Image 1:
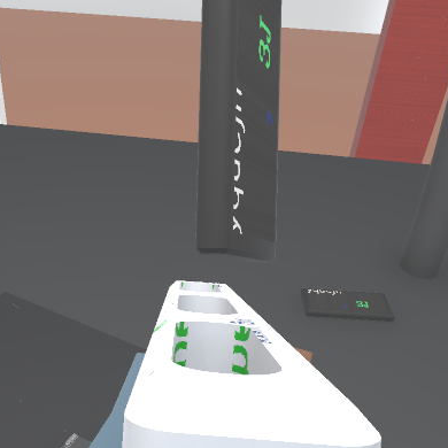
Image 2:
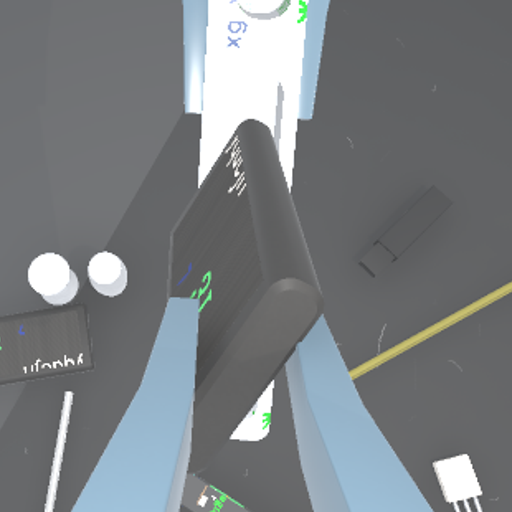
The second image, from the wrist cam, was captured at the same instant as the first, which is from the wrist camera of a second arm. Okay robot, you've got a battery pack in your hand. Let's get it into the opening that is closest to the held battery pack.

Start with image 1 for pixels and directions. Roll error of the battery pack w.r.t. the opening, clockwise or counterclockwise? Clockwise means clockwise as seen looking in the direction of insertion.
clockwise
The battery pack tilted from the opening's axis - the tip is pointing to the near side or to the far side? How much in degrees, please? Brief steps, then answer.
If it were straight, the battery pack would be seen about 89° from end-on
It's seen about 93° from end-on
Its rear end leans 93 - 89 = 4° to the far side, so its tip points to the near side
=> 4 degrees to the near side
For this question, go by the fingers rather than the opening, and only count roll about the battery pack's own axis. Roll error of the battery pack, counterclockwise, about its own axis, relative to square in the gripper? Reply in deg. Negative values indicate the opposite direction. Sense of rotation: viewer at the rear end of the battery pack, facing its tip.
-28
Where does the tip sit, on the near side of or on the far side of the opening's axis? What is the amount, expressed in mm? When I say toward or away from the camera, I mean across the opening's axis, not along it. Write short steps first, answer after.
Image 1: tip at (238, 258), opening at (205, 303)
Image 2: tip at (219, 185), opening at (252, 155)
Let g be the gap along the axis, d the offset away from image 1's camera, and s the offset to the right in image 1
s ≈ 7.2 mm
In image 1 it looks 11.5 mm out along the axis: 1.0 g + 0.1 d = 11.5
In image 2 it looks 5.9 mm out along the axis: 0.25 g + 0.93 d - 0.27 s = 5.9
Solving: g = 11.0 mm, d = 5.5 mm
=> 5.5 mm to the far side
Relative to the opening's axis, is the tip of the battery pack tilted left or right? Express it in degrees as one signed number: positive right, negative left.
+3
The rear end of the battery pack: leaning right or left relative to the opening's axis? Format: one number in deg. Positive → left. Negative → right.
+3
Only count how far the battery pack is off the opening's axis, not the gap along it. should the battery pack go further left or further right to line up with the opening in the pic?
further left
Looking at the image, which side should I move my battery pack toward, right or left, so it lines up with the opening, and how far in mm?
Left, 7.2 mm
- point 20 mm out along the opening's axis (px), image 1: (210, 218)
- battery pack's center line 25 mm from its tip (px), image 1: (241, 156)
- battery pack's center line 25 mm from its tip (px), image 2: (223, 229)
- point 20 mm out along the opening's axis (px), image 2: (255, 177)
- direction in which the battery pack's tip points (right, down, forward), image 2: [0.08, -0.33, 0.94]
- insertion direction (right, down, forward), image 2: [0.12, -0.26, 0.96]
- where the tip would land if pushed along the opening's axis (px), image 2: (219, 173)
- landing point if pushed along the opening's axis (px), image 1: (235, 303)
